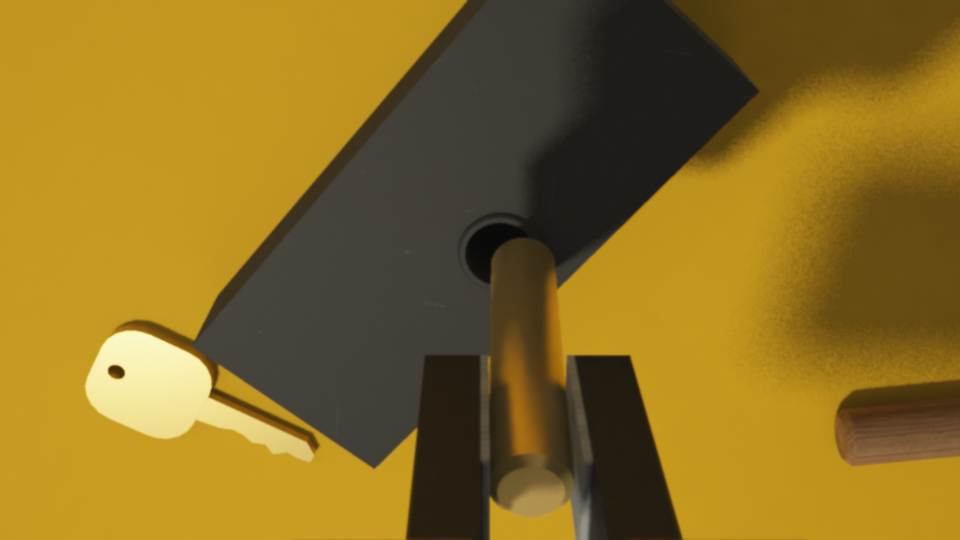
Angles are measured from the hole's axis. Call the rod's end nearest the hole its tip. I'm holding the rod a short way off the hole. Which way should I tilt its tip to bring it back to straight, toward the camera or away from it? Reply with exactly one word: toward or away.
away
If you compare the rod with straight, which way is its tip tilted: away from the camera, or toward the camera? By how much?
Toward the camera, 5 degrees
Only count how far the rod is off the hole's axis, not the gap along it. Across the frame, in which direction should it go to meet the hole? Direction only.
left
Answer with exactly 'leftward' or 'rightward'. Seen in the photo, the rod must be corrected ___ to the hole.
leftward
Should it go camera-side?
Yes.
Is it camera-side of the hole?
No.
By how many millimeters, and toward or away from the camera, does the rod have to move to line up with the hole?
1.0 mm toward the camera.
